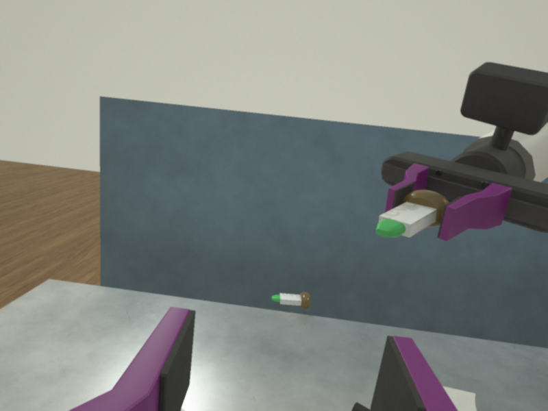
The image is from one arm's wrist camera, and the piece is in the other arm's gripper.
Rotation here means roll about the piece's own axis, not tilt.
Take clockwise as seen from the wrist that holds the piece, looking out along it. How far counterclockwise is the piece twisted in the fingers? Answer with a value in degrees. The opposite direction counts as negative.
-5
